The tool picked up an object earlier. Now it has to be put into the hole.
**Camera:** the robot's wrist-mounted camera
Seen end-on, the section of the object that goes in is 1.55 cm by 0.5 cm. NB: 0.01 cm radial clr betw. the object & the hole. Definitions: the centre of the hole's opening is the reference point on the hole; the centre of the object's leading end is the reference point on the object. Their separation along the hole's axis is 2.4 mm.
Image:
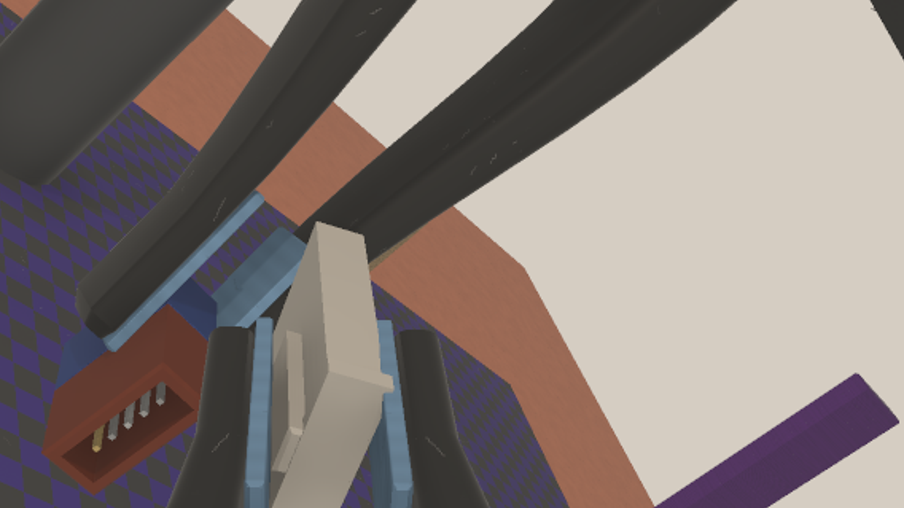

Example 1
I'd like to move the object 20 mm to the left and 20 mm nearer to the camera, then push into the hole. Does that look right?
Not yet. That move goes the wrong way. Roll the object 31° clockwise, as seen from its back end. Move the object 20 mm to the left and 20 mm further from the camera. Then slide it straight in.

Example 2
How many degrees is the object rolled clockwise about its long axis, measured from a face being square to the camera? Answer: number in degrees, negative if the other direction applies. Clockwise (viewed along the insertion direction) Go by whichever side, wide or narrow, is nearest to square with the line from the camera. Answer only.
+23

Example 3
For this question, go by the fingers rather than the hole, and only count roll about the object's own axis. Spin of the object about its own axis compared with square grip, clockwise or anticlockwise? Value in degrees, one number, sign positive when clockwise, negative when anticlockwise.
+18
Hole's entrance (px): (126, 433)
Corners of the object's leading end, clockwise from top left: (316, 219), (363, 234), (312, 360), (267, 347)
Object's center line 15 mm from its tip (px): (319, 369)
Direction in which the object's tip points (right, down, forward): [-0.01, -0.53, 0.85]
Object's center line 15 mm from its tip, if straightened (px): (322, 373)
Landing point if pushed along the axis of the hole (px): (312, 280)
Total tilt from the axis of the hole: 2°
